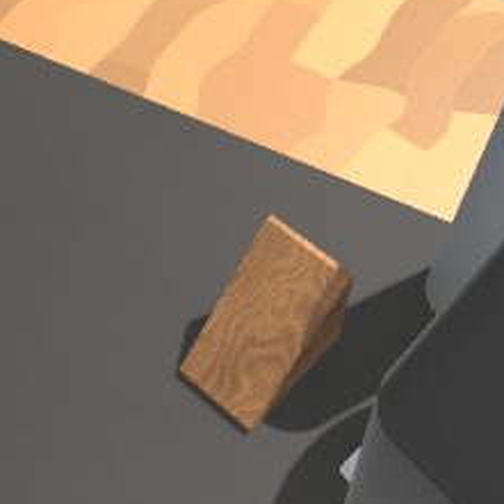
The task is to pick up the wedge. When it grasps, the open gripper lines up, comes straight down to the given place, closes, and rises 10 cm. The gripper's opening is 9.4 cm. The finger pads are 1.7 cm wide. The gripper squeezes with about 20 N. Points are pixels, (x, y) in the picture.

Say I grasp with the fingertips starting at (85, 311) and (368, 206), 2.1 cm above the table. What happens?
It slips out as the fingers close.
